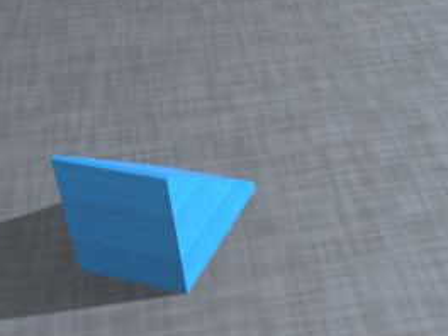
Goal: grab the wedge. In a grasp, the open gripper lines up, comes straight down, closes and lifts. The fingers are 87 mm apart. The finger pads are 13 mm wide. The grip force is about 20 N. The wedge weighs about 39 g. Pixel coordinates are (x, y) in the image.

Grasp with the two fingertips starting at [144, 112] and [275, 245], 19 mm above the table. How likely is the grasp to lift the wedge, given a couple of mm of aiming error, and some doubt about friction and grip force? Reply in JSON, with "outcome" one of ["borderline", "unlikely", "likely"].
{"outcome": "unlikely"}
